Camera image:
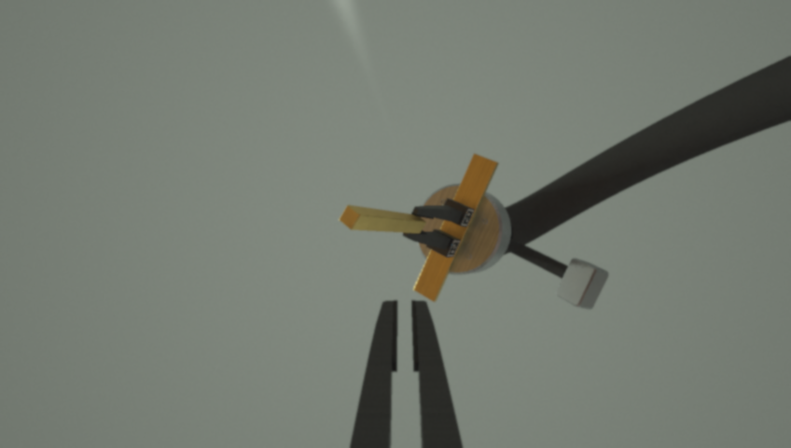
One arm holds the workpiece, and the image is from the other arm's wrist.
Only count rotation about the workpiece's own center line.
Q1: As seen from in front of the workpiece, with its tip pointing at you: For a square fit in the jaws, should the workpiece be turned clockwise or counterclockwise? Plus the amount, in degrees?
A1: 10 deg counterclockwise

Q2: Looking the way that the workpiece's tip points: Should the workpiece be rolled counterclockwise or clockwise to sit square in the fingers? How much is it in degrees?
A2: 10 deg clockwise

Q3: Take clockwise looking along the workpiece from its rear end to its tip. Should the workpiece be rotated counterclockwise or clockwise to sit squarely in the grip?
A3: Clockwise

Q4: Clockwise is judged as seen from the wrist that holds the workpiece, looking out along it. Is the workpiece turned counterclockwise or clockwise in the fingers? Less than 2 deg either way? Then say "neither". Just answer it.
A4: Counterclockwise
